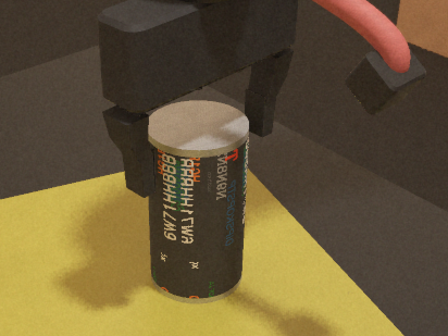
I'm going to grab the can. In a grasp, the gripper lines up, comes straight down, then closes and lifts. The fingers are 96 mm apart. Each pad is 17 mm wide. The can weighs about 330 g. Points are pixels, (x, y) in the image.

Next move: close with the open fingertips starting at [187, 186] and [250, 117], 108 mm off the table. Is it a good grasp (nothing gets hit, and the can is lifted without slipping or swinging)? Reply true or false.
true
